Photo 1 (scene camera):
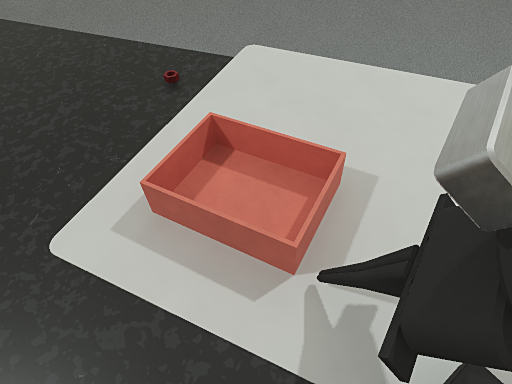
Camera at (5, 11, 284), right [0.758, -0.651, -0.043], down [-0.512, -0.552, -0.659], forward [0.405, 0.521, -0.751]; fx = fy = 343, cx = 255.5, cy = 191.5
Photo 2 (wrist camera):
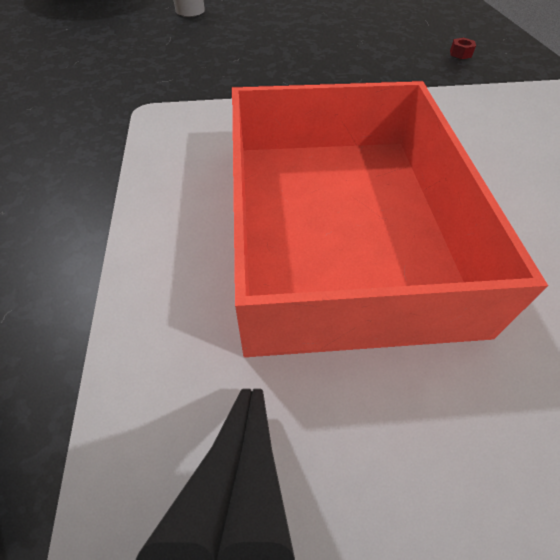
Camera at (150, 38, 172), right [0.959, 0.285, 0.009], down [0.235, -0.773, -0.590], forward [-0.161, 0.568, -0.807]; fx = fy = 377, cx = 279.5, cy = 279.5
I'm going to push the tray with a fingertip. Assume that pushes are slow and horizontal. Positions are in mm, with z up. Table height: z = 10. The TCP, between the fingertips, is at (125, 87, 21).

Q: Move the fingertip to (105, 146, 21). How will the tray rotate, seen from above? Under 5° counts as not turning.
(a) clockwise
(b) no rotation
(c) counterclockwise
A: a
